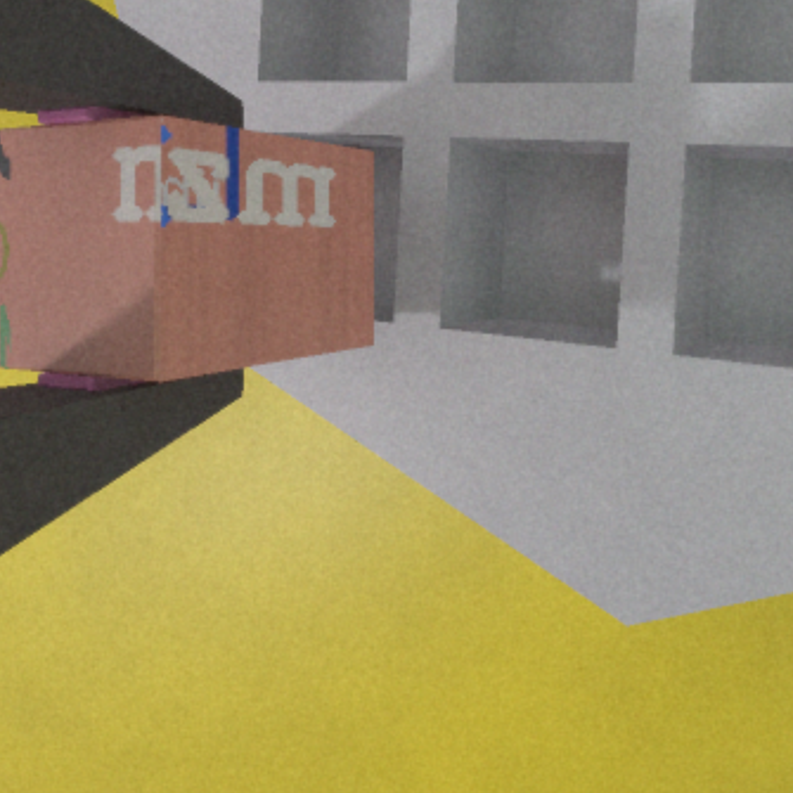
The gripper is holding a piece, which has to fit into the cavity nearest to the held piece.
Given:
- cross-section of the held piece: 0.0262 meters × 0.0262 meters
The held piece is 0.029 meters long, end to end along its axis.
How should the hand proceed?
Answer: Swing the piece's back end 2.6 degrees towards the camera, pivoting on its leading end. Turn it 3.9 degrees clockwise, as seen from its back end. Move the piece 3.6 mm up in the image and 3.9 mm away from the camera. Then slide it straight in.
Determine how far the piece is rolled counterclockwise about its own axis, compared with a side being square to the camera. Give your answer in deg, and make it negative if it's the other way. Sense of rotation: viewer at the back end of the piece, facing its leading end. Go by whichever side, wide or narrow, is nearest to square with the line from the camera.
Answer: 0.0
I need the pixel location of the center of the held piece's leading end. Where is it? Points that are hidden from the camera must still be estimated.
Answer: (301, 248)
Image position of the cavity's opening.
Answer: (322, 224)
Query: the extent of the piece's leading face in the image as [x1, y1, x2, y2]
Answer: [234, 155, 373, 341]
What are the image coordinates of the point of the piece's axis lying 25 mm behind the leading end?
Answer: (111, 248)
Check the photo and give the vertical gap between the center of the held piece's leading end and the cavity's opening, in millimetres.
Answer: 8.0 mm
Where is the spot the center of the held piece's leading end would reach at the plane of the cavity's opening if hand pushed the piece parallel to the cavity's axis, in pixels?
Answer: (342, 248)
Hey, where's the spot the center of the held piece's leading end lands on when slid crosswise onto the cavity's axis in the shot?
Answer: (279, 222)
